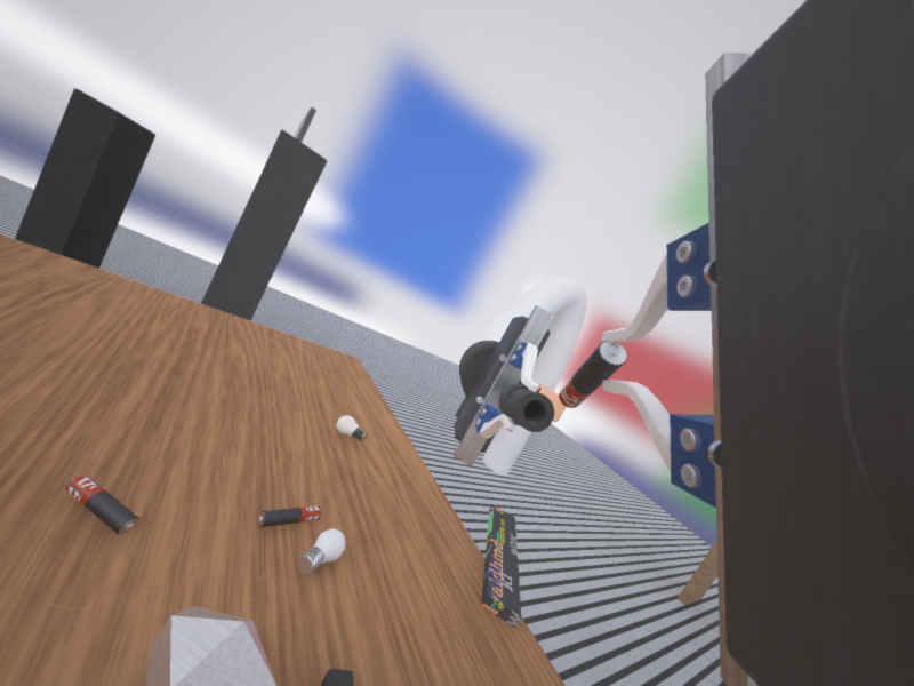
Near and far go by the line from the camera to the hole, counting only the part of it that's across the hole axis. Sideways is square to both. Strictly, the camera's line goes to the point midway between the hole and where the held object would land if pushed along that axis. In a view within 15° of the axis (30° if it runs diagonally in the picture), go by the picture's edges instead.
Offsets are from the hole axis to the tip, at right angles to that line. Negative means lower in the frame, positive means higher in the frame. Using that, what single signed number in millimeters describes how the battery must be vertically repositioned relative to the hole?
-12.4 mm

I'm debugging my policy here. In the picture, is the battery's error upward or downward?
Upward

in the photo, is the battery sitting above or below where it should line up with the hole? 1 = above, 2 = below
1

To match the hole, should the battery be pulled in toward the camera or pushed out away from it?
Pulled in

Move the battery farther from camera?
No

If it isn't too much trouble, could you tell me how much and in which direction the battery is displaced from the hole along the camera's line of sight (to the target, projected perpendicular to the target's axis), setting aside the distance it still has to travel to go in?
8.6 mm away from the camera

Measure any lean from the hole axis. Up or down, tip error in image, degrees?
Down 26°
